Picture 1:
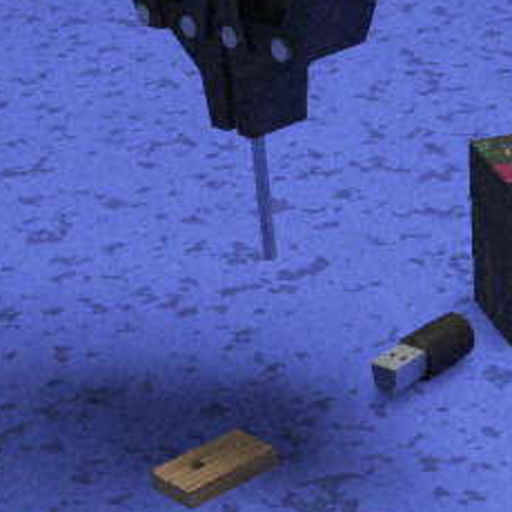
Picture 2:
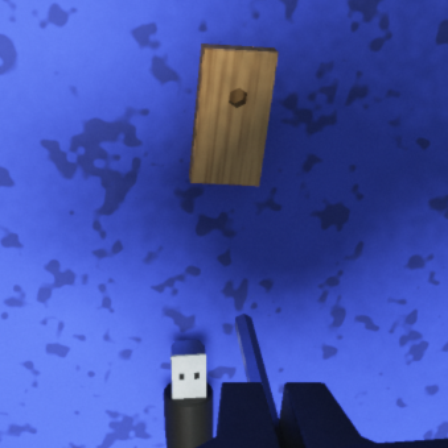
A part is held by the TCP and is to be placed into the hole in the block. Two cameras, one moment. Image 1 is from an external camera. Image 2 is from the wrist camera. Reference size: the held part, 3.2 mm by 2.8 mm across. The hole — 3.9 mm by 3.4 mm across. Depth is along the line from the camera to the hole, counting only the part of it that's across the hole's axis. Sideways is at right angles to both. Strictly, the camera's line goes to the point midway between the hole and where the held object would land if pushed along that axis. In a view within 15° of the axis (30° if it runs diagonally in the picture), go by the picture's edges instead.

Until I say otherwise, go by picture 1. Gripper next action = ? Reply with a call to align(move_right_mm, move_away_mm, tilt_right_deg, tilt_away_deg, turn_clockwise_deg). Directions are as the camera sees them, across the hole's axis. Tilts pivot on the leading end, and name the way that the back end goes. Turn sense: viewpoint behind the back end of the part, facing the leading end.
align(-22.3, -15.0, 0, 2, 2)
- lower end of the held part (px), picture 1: (270, 258)
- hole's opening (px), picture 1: (197, 465)
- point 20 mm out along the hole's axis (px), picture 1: (186, 389)
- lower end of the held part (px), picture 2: (242, 321)
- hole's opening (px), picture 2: (237, 97)
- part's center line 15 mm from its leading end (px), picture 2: (253, 363)
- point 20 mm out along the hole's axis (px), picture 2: (252, 125)
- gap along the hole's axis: 43 mm
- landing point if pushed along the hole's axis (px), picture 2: (216, 227)
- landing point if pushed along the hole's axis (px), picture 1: (287, 423)

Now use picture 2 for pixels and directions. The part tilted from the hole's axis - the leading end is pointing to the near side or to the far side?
far side

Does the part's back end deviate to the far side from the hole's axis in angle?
no
